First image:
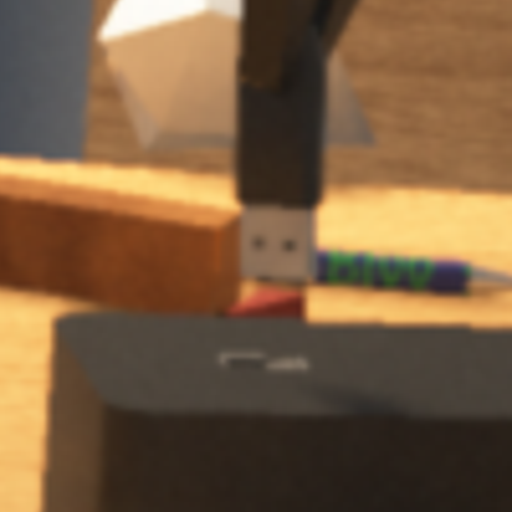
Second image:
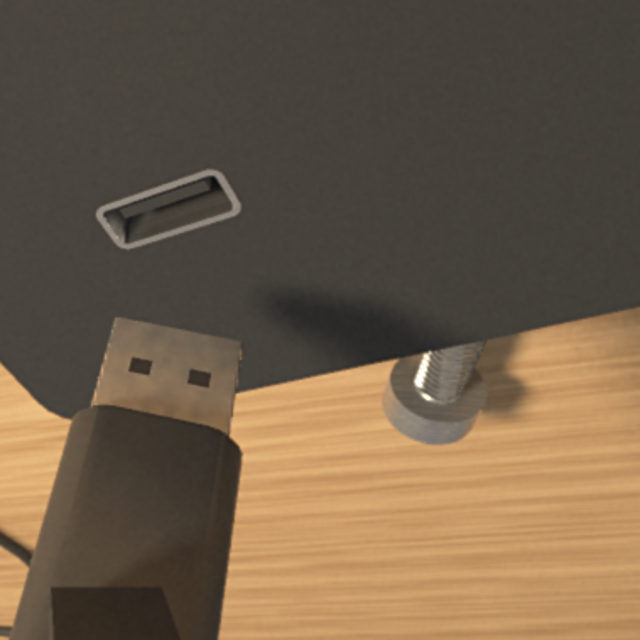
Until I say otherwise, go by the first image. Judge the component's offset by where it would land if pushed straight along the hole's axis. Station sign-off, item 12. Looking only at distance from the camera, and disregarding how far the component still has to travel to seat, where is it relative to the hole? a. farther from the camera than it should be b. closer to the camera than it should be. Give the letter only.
b

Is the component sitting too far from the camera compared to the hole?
No

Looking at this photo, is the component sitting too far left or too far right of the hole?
It's sitting too far right.

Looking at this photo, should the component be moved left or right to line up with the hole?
It should be moved left.

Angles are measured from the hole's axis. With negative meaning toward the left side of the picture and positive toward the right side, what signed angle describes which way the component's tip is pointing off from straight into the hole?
+4°

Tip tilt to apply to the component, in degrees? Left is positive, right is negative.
+4°

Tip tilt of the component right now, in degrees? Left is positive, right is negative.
-4°

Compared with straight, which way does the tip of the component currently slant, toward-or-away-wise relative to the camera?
Toward the camera
